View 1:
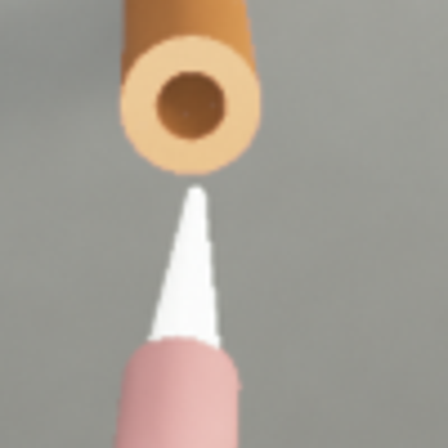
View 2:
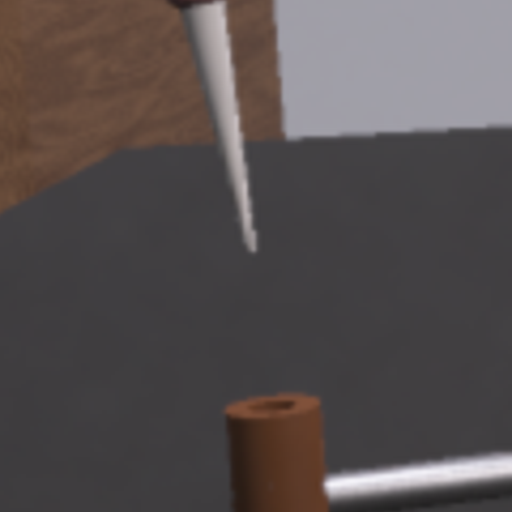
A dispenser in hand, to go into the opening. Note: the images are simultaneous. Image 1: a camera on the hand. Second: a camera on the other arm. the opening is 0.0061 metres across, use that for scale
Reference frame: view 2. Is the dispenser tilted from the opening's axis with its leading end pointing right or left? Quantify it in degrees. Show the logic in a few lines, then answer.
Leading end at (250, 249)
30 mm back along its center line: (202, 13)
If it were straight, that would be at (231, 9)
The difference has a component of 28.9 px left
At about 8.17 px/mm, that's 28.9 / 8.17 = 3.5 mm
Its rear end leans asin(3.5 / 30) = 7° that way, so its leading end points right
=> Right, 7°
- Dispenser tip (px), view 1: (195, 193)
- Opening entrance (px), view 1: (191, 105)
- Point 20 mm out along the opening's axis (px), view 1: (196, 177)
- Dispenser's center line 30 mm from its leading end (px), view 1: (181, 372)
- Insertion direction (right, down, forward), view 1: [-0.02, -0.46, 0.89]
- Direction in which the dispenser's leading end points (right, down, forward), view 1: [0.04, -0.55, 0.83]
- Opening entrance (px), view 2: (272, 406)
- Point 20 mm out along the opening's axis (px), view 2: (260, 249)
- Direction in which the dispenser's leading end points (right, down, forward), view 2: [0.18, 0.98, 0.10]
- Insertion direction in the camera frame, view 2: [0.07, 0.99, 0.09]
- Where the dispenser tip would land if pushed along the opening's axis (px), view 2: (263, 407)
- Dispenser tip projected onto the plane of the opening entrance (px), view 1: (190, 120)
